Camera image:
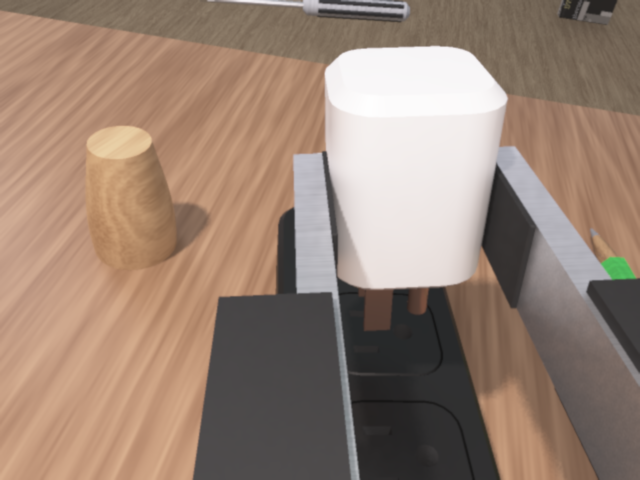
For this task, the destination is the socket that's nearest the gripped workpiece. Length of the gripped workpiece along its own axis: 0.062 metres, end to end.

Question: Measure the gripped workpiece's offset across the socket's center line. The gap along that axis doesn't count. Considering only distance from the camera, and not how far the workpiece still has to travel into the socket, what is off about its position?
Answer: It is too close to the camera

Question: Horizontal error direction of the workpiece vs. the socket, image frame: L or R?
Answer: R

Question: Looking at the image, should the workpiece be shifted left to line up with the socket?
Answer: Yes

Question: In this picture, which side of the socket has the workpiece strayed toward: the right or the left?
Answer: It has strayed toward the right.

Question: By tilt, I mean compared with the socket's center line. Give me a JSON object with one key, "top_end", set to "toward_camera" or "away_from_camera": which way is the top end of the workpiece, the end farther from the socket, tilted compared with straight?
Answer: {"top_end": "away_from_camera"}

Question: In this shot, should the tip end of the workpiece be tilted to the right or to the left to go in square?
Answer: It should be tilted to the left.

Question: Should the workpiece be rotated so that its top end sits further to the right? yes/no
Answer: yes
